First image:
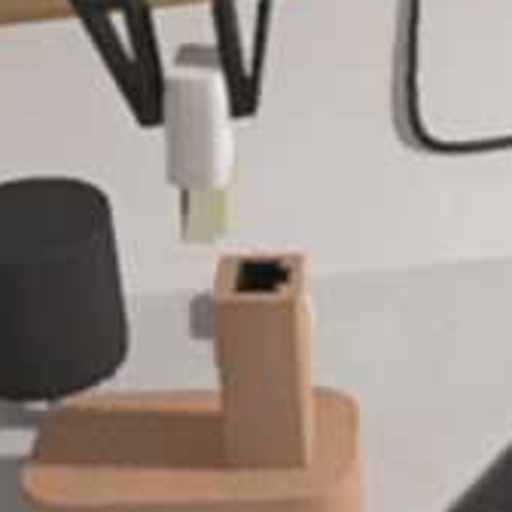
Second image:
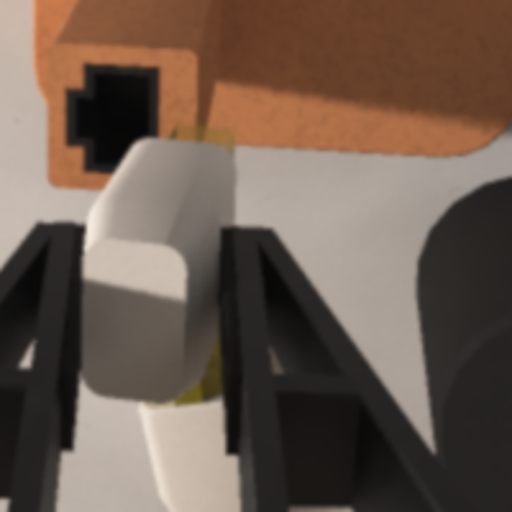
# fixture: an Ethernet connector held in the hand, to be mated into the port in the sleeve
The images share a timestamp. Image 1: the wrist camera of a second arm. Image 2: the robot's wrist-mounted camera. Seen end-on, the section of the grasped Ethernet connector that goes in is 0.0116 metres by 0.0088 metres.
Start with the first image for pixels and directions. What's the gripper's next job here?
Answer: Tilt the Ethernet connector's rear end 4° left and 5° away from the camera, pivoting on its leading end. Move the Ethernet connector 11 mm right and 3 mm toward the camera. Then guide it straight in.
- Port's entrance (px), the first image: (258, 276)
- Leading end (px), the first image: (201, 228)
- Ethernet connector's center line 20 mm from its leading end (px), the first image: (199, 145)
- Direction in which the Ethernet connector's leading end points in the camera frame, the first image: [-0.11, 0.84, 0.54]
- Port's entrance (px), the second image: (121, 120)
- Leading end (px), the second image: (204, 175)
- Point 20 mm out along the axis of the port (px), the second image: (96, 191)
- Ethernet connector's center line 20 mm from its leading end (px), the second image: (172, 241)
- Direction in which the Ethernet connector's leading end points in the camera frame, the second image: [0.20, -0.14, 0.97]
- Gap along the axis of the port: 11 mm
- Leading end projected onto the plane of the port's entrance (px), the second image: (211, 137)
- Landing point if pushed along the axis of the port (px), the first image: (206, 273)
